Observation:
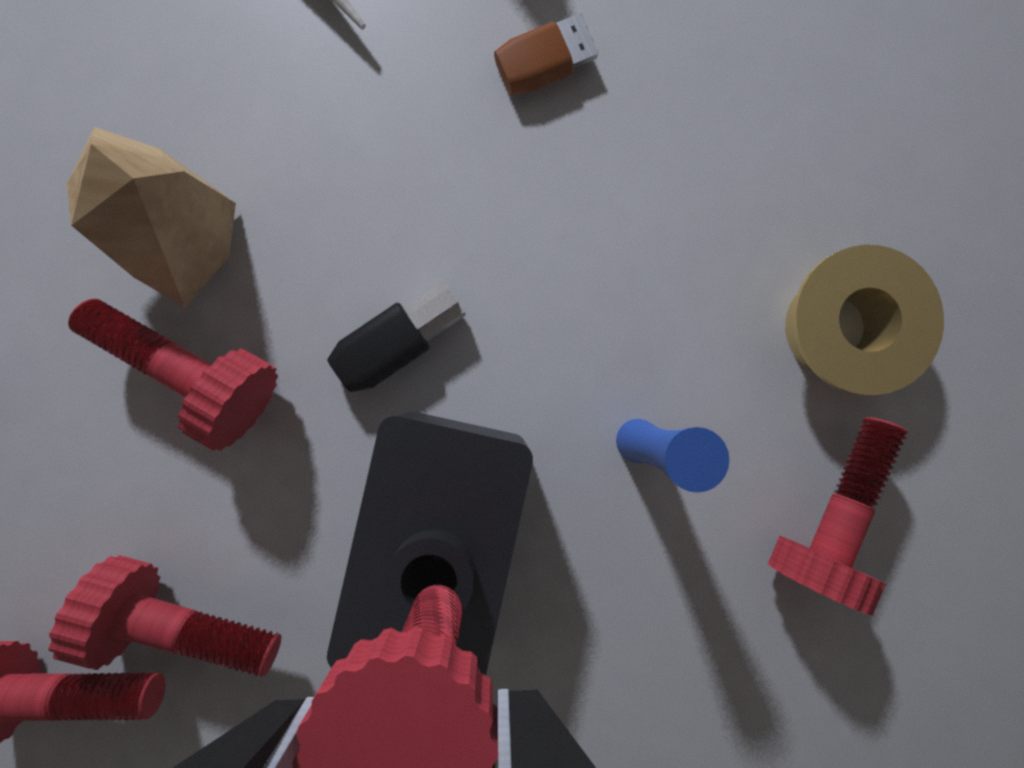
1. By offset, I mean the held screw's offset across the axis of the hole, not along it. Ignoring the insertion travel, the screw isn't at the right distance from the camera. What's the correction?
Bring it closer to the camera.

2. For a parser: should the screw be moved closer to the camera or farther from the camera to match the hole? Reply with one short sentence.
It should be moved closer to the camera.

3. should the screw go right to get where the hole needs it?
no
